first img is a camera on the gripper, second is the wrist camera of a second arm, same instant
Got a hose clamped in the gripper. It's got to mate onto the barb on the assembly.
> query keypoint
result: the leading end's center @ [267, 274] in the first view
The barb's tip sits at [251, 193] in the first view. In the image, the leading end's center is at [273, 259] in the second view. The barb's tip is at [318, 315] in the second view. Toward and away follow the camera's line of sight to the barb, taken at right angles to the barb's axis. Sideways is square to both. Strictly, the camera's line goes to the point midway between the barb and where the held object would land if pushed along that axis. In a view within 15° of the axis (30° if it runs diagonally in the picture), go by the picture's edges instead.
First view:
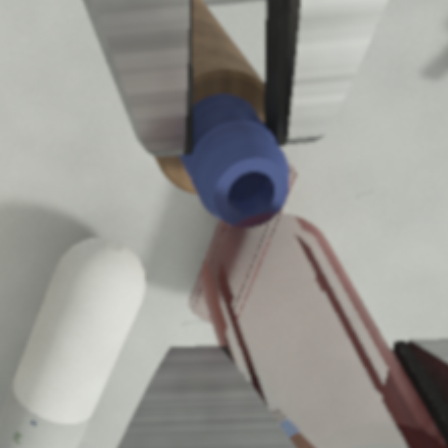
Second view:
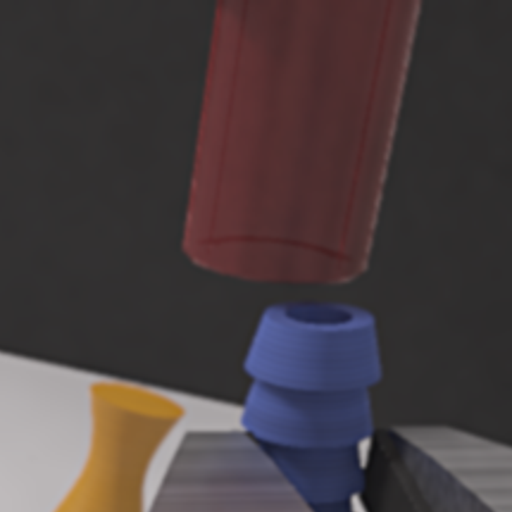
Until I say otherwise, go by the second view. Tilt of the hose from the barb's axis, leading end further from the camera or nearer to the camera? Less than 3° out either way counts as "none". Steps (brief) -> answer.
Leading end at [273, 259]
10 mm back along its center line: [293, 139]
If it were straight, that would be at [285, 138]
The difference has a component of 0.5 px nearer to the camera
At about 2.0 px/mm, that's 0.5 / 2.0 = 0.2 mm
Its back end leans asin(0.2 / 10) = 1° that way, so its leading end points further from the camera
So: none
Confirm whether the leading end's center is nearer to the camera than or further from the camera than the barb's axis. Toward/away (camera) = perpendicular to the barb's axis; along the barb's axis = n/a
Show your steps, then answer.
The second view: leading end at [273, 259], barb at [318, 315]
The first view: leading end at [267, 274], barb at [251, 193]
Let g be the gap along the axis, d the offset away from the second view's camera, and s the offset to the right in the second view
s ≈ -4.2 mm
In the second view it looks 4.5 mm out along the axis: 0.96 g + 0.27 d = 4.5
In the first view it looks -2.9 mm across the axis (right is positive): -0.71 d - 0.7 s = -2.9
Solving: g = 2.4 mm, d = 8.2 mm
So: further
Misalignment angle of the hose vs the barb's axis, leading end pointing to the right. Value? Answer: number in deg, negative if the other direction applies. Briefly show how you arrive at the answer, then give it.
Leading end at [273, 259]
10 mm back along its center line: [293, 139]
If it were straight, that would be at [285, 138]
The difference has a component of 8.2 px to the right
At about 12.5 px/mm, that's 8.2 / 12.5 = 0.7 mm
Its back end leans asin(0.7 / 10) = 4° that way, so its leading end points to the left
So: -4
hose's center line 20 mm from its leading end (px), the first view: [301, 353]
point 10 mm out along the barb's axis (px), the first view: [271, 229]
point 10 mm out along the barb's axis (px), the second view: [334, 189]
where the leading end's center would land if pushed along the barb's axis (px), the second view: [270, 286]
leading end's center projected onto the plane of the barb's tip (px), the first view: [262, 265]
